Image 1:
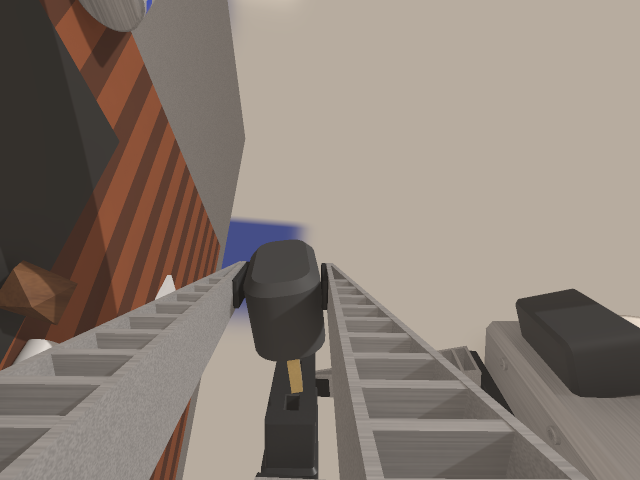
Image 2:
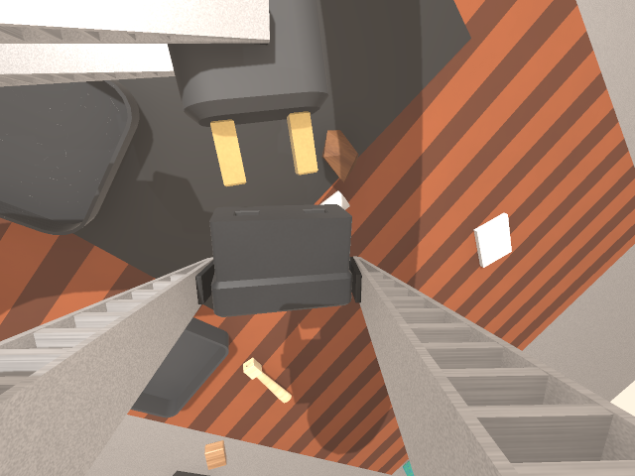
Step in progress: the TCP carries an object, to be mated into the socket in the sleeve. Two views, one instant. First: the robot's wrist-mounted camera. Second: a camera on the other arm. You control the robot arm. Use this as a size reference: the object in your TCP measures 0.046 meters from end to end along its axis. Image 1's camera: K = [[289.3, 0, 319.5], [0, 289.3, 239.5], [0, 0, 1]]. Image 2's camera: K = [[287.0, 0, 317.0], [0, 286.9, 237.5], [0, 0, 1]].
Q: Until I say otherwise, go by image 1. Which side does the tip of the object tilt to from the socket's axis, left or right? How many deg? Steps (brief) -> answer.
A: Tip at x=296, y=363
30 mm back along its center line: x=287, y=299
If it were straight, that would be at x=296, y=293
The difference has a component of 9.6 px left
At about 2.73 px/mm, that's 9.6 / 2.73 = 3.5 mm
Its rear end leans asin(3.5 / 30) = 7° that way, so its tip points right
Answer: 7° right
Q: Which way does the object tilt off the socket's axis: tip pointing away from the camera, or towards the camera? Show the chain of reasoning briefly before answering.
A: If it were straight, the object would be seen about 54° from end-on
It's seen about 47° from end-on
Its rear end leans 54 - 47 = 7° towards the camera, so its tip points away from the camera
Answer: away
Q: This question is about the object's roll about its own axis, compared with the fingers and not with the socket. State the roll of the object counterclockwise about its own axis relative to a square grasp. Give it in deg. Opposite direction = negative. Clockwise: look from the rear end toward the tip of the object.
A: 6
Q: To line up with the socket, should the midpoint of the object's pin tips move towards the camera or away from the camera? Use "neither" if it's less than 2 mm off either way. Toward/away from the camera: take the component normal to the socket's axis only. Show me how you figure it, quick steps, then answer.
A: Image 1: tip at x=296, y=363, socket at x=294, y=381
Image 2: tip at x=272, y=179, socket at x=282, y=211
Let g be the gap along the axis, d the offset away from image 1's camera, and s the offset to the right in image 1
s ≈ 0.8 mm
In image 1 it looks 6.5 mm out along the axis: 0.78 g + 0.63 d = 6.5
In image 2 it looks -2.7 mm across the axis (right is positive): 0.99 d + 0.14 s = -2.7
Solving: g = 10.6 mm, d = -2.8 mm
Answer: away
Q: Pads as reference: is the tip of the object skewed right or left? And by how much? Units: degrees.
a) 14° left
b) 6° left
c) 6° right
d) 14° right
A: c
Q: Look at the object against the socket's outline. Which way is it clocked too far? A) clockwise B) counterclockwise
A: B
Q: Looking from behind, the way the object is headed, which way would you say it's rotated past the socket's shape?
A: Counterclockwise.
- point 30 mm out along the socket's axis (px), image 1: x=294, y=315
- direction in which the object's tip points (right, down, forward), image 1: [0.08, 0.93, 0.36]
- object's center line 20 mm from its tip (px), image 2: x=259, y=108
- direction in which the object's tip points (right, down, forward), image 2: [0.14, 0.96, 0.26]
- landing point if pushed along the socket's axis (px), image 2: x=273, y=212
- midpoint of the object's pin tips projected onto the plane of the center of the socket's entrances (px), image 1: x=295, y=386
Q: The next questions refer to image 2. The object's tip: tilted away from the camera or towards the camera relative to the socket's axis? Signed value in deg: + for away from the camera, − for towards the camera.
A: -6
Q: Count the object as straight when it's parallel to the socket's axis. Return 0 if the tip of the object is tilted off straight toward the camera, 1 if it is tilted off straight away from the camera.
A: 0
